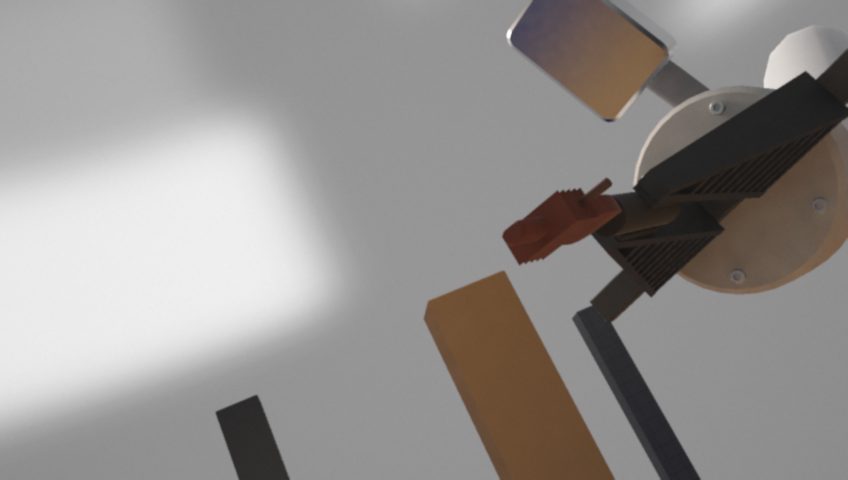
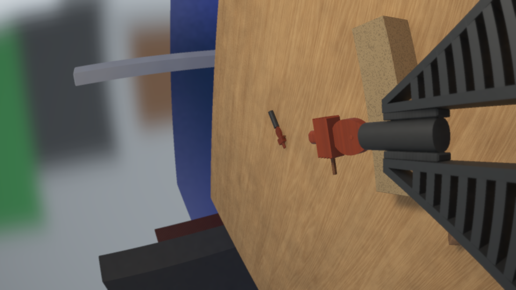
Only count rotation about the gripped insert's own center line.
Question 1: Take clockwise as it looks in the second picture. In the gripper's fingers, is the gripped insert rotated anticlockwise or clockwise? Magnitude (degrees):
anticlockwise, 9°
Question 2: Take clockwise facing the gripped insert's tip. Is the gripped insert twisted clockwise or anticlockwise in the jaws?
clockwise
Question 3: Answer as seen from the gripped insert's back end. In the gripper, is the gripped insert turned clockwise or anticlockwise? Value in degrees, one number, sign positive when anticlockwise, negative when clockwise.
9
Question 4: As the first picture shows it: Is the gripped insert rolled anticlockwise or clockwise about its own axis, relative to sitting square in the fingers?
clockwise
